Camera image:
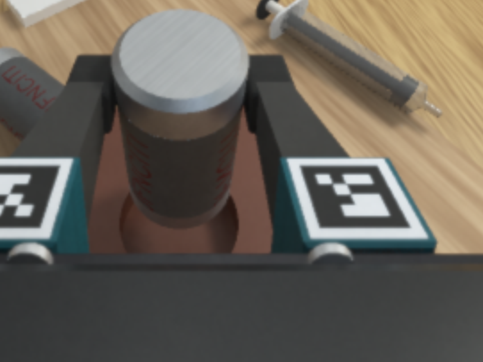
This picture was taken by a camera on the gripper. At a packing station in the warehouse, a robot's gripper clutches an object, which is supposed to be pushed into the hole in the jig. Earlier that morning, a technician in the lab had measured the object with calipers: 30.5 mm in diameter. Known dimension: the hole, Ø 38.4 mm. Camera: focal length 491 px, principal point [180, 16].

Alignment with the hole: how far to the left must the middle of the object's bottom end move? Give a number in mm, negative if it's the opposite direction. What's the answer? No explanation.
0.2
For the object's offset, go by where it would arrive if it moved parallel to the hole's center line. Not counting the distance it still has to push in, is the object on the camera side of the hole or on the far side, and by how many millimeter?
On the far side, 3.5 mm.
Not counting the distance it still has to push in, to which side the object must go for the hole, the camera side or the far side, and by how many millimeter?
To the camera side, 3.5 mm.
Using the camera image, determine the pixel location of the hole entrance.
[179, 219]
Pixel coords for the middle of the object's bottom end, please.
[179, 181]
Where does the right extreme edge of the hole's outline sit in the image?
[238, 219]
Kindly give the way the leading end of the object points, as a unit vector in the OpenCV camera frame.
[0.00, 0.72, 0.69]
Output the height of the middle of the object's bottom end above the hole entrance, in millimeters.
18.1
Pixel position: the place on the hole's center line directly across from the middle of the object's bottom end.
[179, 192]
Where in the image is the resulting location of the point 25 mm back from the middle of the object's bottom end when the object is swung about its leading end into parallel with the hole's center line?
[179, 135]
